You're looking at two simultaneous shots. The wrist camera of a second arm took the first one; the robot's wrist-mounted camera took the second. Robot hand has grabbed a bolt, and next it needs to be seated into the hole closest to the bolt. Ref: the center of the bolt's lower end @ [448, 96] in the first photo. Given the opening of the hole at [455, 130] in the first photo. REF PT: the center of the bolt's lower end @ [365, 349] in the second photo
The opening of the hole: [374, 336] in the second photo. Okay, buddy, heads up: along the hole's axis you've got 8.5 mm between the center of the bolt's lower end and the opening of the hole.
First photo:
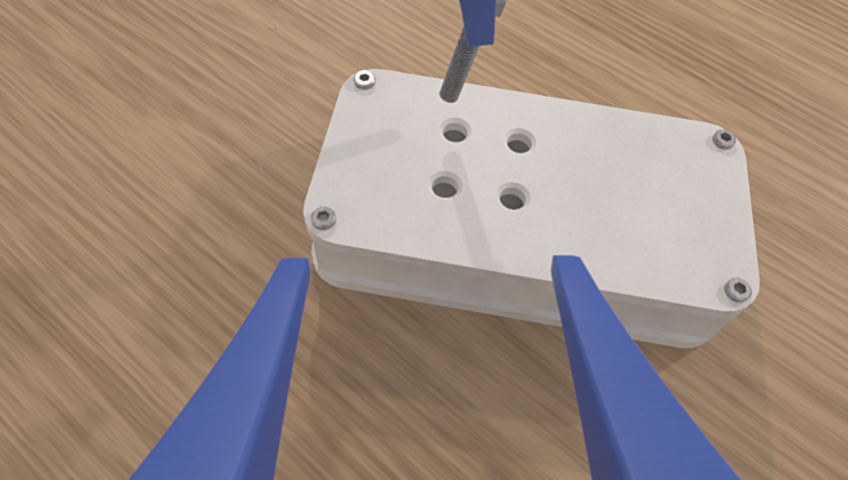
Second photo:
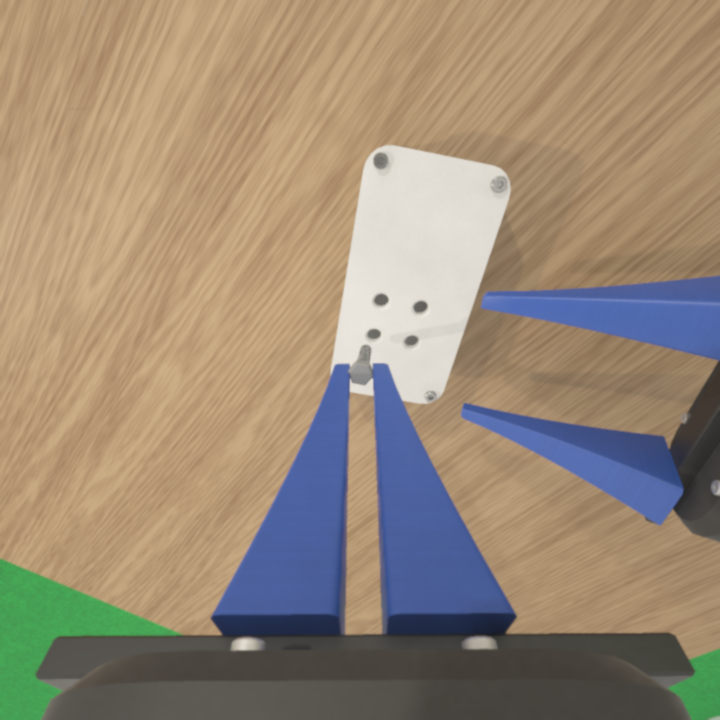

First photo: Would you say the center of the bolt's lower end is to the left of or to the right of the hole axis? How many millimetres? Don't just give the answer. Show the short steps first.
Tip at [448, 96], hole at [455, 130]
Gap along the axis ≈ 8.5 mm
Pushed straight in, it lands at [445, 119]
Its miss has a component of 11.1 px to the left
Scale that way ≈ 3.95 px/mm
Offset = 11.1 / 3.95 = 2.8 mm
Answer: 2.8 mm left

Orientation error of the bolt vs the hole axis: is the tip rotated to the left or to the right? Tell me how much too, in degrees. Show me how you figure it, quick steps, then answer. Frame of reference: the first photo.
Tip at [448, 96]
10 mm back along its center line: [460, 65]
If it were straight, that would be at [452, 65]
The difference has a component of 7.9 px to the right
At about 4.34 px/mm, that's 7.9 / 4.34 = 1.8 mm
Its back end leans asin(1.8 / 10) = 10° that way, so its tip points to the left
Answer: 10° left

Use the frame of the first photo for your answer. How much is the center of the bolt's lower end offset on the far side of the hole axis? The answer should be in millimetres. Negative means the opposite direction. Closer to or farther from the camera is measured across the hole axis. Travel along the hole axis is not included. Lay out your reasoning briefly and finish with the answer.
The first photo: tip at [448, 96], hole at [455, 130]
The second photo: tip at [365, 349], hole at [374, 336]
Let g be the gap along the axis, d the offset away from the first photo's camera, and s the offset to the right in the first photo
s ≈ -2.8 mm
In the first photo it looks 7.9 mm out along the axis: 0.65 g + 0.76 d + 0.01 s = 7.9
In the second photo it looks -3.5 mm across the axis (right is positive): -0.99 d + 0.15 s = -3.5
Solving: g = 8.6 mm, d = 3.1 mm
Answer: 3.1

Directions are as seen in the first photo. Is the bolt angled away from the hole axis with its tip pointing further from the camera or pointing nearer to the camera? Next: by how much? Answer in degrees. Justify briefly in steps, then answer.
Tip at [448, 96]
10 mm back along its center line: [460, 65]
If it were straight, that would be at [452, 65]
The difference has a component of 2.0 px further from the camera
At about 3.14 px/mm, that's 2.0 / 3.14 = 0.6 mm
Its back end leans asin(0.6 / 10) = 3° that way, so its tip points nearer to the camera
Answer: 3° nearer
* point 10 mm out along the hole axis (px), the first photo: [459, 103]
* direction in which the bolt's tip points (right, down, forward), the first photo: [-0.24, 0.53, 0.81]
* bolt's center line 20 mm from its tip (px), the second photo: [362, 364]
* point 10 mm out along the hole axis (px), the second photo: [374, 346]
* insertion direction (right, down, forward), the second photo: [0.04, -0.46, 0.89]
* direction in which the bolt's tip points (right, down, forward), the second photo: [0.08, -0.28, 0.96]
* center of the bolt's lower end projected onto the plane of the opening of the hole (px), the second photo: [366, 340]
